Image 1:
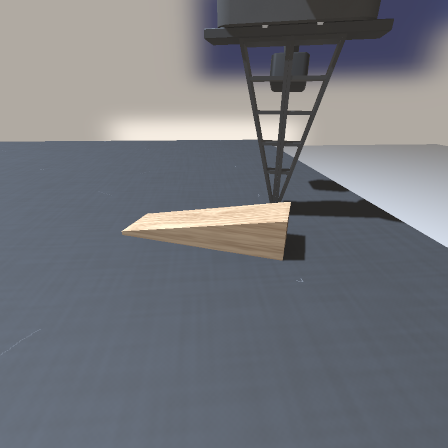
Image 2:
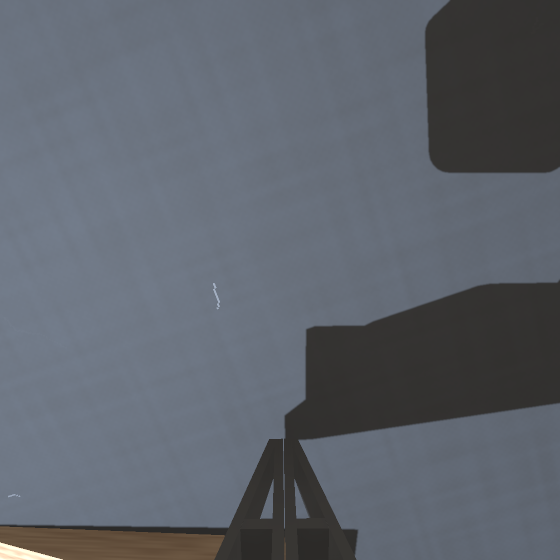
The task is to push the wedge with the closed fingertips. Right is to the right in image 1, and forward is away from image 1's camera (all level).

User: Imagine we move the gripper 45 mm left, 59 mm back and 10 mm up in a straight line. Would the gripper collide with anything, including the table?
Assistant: Yes.
